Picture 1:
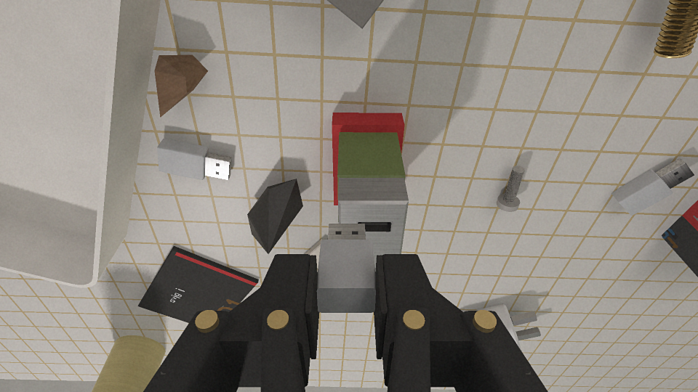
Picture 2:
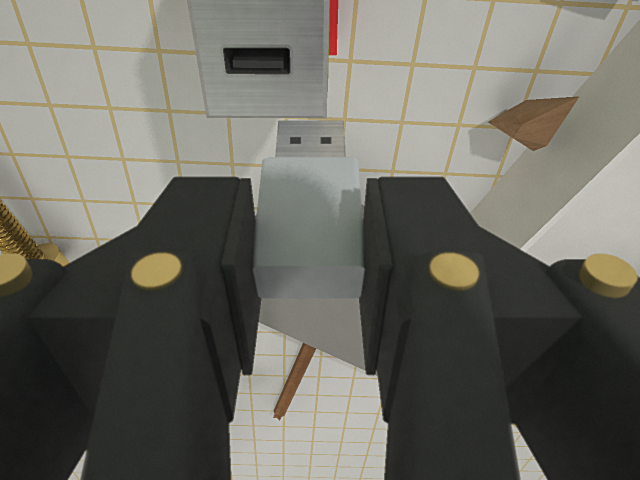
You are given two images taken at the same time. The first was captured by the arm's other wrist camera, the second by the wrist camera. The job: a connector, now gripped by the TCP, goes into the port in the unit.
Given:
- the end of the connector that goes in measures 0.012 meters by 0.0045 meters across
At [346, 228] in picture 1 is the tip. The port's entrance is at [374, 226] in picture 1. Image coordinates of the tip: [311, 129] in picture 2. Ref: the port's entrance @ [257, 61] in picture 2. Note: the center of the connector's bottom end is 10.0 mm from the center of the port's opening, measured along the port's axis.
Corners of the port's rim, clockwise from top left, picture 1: [357, 221], [391, 222], [390, 231], [357, 231]
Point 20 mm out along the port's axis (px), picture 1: [377, 269]
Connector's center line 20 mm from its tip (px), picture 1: [346, 267]
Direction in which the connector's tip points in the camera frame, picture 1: [0.00, -0.47, 0.88]
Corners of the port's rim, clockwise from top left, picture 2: [222, 47], [289, 47], [290, 74], [225, 73]
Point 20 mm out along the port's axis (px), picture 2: [244, 107]
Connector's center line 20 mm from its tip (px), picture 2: [310, 210]
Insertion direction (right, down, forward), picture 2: [0.00, -0.66, 0.75]
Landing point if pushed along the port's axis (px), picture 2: [311, 105]
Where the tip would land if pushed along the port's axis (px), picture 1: [346, 208]

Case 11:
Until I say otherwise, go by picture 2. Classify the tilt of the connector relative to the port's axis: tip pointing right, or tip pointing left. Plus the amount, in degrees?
1.9° left

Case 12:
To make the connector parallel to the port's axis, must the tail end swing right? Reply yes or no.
No

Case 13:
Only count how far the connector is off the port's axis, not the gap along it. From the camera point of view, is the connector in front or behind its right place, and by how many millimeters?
Behind, 7.1 mm

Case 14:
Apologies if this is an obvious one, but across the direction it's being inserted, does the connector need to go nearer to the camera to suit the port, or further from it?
nearer

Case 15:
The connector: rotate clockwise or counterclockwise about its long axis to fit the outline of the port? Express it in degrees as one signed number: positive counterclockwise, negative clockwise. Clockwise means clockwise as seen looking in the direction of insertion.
-0.3

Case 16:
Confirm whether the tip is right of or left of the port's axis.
Right

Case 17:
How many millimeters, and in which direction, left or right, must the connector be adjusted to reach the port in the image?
11.6 mm, left

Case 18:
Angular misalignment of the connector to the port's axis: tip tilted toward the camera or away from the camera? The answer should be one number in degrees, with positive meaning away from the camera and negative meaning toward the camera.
-11.2

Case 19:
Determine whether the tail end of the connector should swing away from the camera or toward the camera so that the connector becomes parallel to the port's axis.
Toward
